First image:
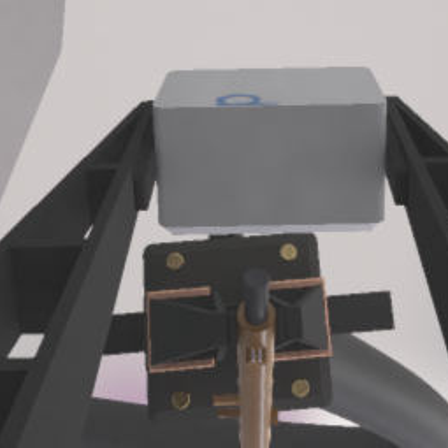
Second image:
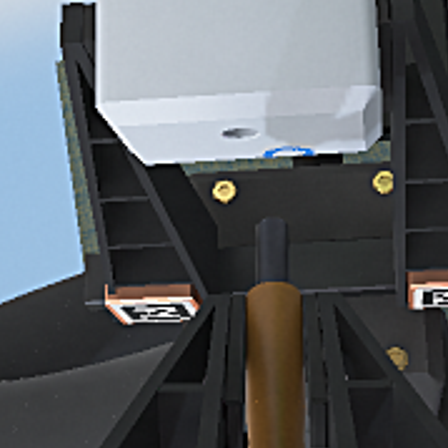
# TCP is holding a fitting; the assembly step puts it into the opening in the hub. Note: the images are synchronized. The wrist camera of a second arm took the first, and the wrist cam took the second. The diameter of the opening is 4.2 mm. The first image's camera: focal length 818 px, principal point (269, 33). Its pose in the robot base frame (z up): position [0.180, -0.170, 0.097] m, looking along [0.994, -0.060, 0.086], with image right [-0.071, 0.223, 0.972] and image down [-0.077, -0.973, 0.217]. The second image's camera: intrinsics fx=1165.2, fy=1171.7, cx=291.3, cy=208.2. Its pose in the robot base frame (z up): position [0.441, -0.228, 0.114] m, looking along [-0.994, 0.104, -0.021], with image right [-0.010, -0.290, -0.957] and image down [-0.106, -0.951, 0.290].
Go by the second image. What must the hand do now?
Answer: Swing the fitting's back end 29° to the far side, pivoting on its tip. Shift the fitting 3.4 mm left and 3.4 mm to the near side. Then push it straight in.
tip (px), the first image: (256, 277)
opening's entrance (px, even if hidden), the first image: (274, 203)
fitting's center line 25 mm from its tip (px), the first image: (255, 359)
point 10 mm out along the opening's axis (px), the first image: (275, 262)
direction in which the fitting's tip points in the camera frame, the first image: [0.02, -0.76, -0.64]
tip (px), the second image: (272, 227)
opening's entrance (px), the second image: (240, 134)
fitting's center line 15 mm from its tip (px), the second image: (274, 331)
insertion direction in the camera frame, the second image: [-0.04, -0.97, 0.23]
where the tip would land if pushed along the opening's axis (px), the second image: (269, 141)
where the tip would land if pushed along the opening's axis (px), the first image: (255, 213)
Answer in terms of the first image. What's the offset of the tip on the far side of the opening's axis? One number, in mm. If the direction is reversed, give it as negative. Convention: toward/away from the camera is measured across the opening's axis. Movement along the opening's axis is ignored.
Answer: -3.7
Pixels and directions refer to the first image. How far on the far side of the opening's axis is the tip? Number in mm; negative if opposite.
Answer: -3.7
